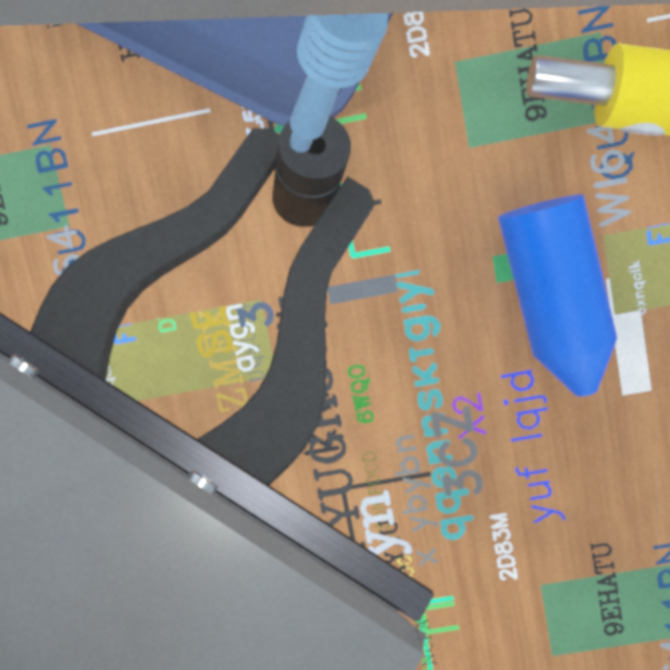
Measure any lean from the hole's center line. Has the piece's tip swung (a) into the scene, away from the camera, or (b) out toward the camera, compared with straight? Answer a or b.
b
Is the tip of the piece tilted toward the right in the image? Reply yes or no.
no
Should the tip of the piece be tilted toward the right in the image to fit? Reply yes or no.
yes
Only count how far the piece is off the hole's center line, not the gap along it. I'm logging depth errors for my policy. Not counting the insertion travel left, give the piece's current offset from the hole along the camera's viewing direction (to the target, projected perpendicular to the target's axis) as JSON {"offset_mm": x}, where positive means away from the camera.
{"offset_mm": -5.3}
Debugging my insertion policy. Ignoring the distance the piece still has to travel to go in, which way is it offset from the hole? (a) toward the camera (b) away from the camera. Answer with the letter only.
a
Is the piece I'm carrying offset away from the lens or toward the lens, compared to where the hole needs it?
It's offset toward the lens.
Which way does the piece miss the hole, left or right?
left
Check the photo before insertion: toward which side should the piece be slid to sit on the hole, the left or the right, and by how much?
The right, 2.7 mm
